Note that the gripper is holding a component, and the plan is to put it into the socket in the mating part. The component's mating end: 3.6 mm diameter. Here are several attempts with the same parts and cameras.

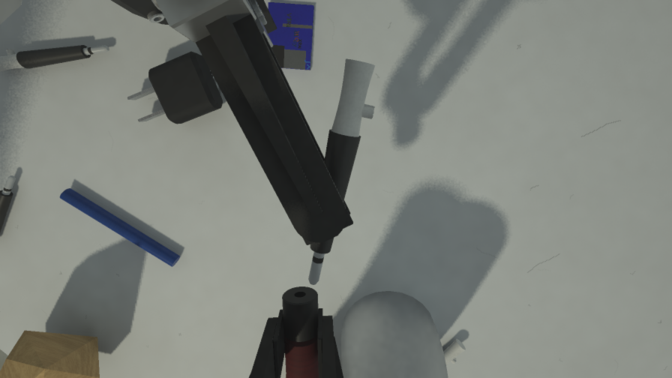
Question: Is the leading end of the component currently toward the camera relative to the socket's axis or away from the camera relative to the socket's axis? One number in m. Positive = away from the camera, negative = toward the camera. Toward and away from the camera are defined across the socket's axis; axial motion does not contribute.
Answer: -0.0060
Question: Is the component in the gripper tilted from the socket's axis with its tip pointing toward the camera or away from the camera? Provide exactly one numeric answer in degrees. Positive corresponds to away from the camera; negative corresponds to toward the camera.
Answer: 9
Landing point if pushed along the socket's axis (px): (313, 302)
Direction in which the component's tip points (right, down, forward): [-0.20, 0.93, 0.31]

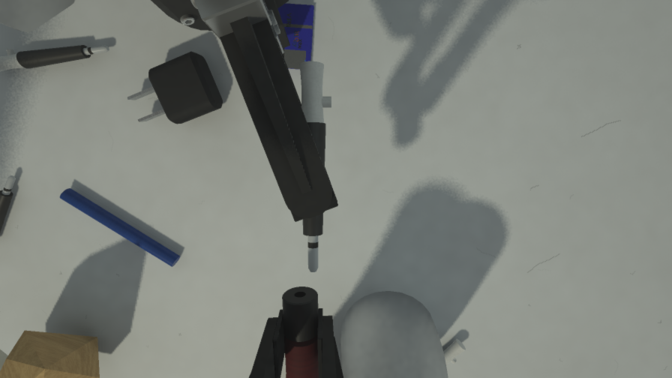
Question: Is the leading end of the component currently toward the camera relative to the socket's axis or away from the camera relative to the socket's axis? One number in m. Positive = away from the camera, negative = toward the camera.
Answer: -0.0006
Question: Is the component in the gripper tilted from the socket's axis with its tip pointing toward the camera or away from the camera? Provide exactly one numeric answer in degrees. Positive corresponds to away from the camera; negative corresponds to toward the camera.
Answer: -6
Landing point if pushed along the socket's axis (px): (313, 294)
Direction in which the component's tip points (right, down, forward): [0.00, 1.00, 0.08]

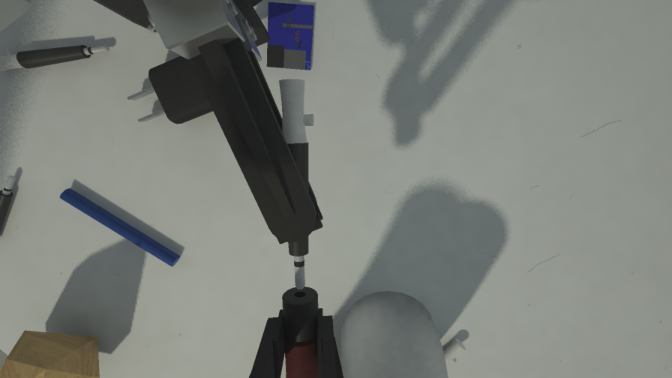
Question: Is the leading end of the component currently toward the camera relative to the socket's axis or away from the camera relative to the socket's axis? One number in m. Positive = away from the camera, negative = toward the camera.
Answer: 0.0000
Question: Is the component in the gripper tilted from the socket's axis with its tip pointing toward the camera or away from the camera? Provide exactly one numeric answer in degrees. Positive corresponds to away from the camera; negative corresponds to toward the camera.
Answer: 0
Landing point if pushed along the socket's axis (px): (300, 294)
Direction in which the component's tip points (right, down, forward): [0.02, 0.98, 0.18]

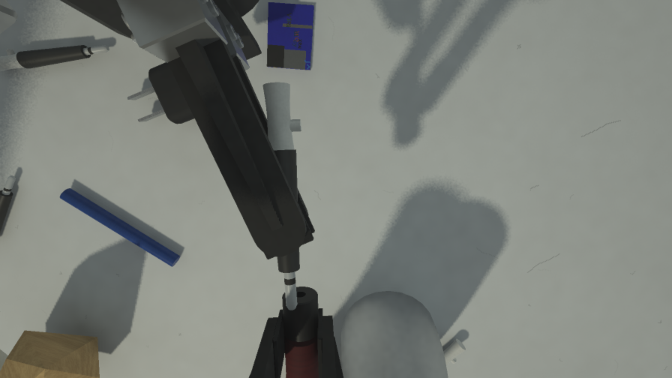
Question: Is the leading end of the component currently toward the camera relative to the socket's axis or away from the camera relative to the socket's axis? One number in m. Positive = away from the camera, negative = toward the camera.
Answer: -0.0099
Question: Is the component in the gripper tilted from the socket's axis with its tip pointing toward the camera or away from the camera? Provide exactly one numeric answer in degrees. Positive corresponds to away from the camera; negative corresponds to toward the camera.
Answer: -4
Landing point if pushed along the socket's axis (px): (292, 310)
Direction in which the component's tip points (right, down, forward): [0.05, 0.99, 0.11]

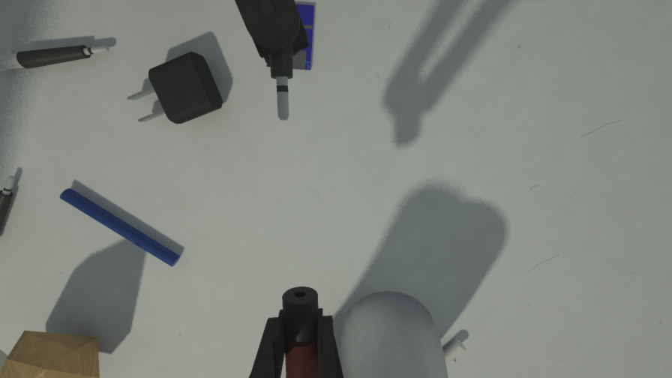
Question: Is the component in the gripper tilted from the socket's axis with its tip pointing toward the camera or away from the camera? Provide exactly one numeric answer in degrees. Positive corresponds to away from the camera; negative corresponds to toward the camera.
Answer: -2
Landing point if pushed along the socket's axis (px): (291, 294)
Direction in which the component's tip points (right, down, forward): [0.02, 0.99, 0.15]
